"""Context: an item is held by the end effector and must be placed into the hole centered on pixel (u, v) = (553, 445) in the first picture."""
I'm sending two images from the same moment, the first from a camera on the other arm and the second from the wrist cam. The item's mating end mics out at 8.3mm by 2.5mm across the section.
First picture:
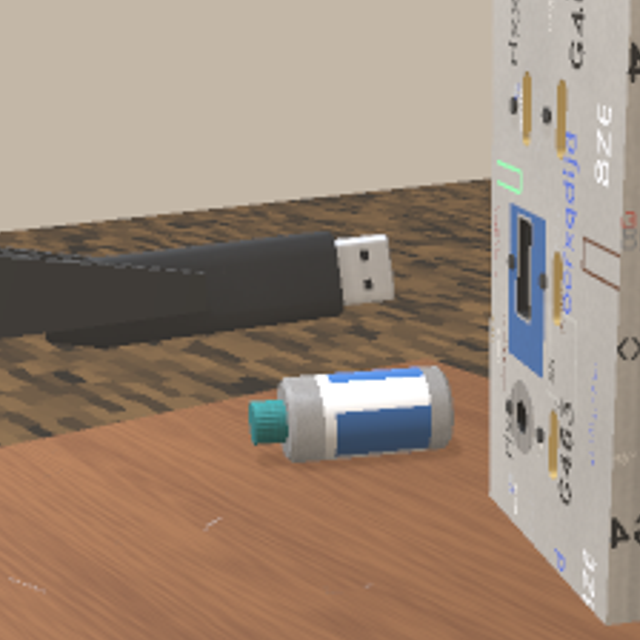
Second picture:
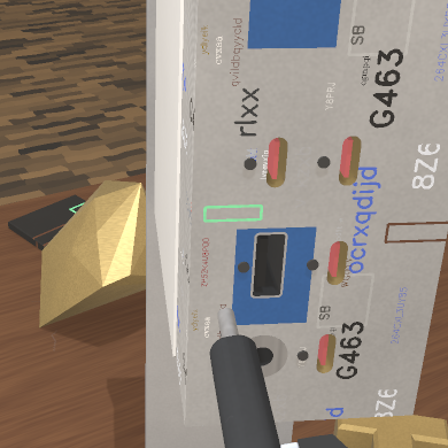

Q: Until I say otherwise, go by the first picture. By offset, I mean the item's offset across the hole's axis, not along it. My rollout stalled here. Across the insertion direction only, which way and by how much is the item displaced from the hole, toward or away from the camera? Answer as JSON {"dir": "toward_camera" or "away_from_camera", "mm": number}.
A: {"dir": "away_from_camera", "mm": 15.3}
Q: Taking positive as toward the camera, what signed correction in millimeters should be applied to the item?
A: +15.3 mm
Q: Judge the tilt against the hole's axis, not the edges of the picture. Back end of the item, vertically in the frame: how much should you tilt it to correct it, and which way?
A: 4.1°, up
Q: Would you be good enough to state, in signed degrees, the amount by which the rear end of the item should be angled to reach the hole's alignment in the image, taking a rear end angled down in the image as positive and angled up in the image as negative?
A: -4.1°
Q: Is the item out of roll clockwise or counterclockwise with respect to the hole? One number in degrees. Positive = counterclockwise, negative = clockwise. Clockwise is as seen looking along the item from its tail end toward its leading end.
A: 9.1
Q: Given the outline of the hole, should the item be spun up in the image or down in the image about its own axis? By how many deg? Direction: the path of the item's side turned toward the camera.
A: Down, 9.1°
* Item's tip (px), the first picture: (389, 266)
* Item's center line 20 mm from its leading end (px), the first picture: (231, 286)
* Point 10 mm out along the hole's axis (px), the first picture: (474, 453)
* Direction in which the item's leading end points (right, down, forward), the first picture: [0.94, -0.17, 0.30]
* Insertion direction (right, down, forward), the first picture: [0.94, -0.10, 0.33]
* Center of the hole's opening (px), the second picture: (326, 353)
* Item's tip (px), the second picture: (227, 327)
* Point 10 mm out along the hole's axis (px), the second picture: (341, 393)
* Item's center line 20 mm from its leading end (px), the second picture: (249, 435)
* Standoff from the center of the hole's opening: 0.0148 m
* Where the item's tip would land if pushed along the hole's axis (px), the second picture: (214, 271)
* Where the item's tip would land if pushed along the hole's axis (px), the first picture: (501, 260)
